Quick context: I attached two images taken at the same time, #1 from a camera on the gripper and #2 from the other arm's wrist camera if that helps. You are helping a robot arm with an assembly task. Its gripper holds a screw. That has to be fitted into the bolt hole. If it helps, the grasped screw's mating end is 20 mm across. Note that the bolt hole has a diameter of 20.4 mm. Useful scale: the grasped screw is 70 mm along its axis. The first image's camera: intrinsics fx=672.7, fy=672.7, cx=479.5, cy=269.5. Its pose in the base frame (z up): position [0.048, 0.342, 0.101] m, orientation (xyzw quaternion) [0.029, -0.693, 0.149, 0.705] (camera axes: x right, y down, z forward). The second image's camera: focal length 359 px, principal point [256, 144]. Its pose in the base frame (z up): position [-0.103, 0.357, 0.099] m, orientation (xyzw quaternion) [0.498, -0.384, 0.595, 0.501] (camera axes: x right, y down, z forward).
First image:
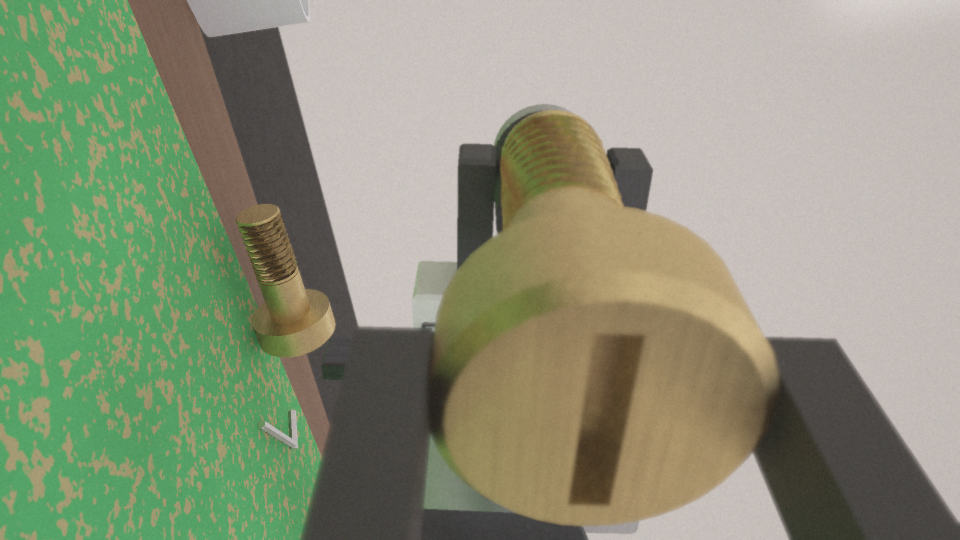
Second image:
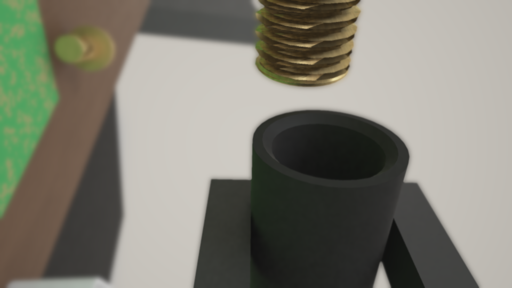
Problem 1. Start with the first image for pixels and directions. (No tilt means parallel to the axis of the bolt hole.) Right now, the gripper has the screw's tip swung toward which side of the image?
Right
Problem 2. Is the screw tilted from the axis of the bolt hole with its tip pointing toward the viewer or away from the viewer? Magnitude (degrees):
Toward, 6°
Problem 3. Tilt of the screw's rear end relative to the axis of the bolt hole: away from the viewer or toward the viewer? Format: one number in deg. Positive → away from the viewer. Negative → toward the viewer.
6
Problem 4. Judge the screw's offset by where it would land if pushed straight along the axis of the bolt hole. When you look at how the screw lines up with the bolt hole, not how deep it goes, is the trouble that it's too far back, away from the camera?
No
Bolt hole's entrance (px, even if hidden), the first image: [559, 220]
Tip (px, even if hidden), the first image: [551, 156]
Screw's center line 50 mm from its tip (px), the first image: [581, 315]
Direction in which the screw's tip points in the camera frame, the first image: [0.01, -0.56, 0.83]
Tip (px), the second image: [301, 67]
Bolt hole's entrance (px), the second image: [328, 141]
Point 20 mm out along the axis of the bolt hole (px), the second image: [345, 26]
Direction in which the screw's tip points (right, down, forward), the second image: [-0.02, 0.80, 0.59]
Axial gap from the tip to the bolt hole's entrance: 8.1 mm
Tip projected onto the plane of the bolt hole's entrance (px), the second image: [298, 103]
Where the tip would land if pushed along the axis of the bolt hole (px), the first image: [547, 144]
